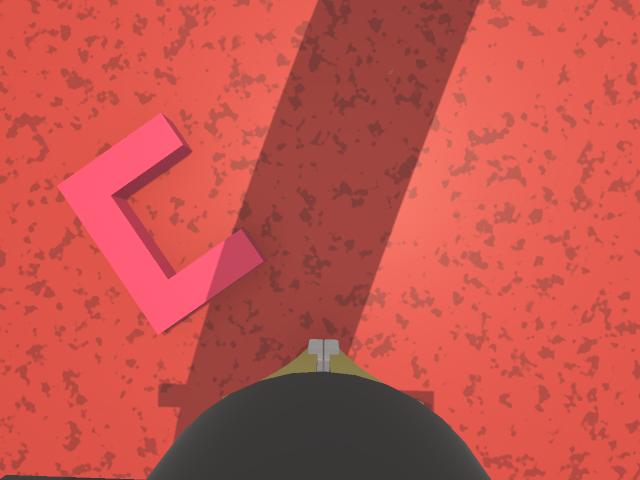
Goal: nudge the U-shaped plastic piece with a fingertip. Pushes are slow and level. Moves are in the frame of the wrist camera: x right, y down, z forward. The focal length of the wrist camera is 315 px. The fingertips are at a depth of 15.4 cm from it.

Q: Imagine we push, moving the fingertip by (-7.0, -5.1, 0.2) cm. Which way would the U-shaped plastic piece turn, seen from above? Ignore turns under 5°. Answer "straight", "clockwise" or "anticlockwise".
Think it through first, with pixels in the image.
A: The push goes from (323, 356) to (182, 251).
In the image, it goes mostly left.
The center of mass is at (155, 231).
The push's line passes through the center of mass.
Pushing left, through the center of mass, slides it with almost no turn.
Answer: straight

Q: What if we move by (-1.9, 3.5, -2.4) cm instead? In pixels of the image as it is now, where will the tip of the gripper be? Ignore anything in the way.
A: (278, 463)

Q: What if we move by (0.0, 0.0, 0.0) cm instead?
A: (323, 357)
